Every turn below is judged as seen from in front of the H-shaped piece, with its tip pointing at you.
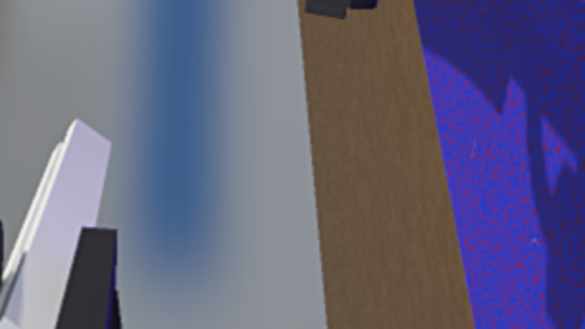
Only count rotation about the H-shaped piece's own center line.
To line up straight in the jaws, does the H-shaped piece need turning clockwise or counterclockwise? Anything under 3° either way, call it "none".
Clockwise
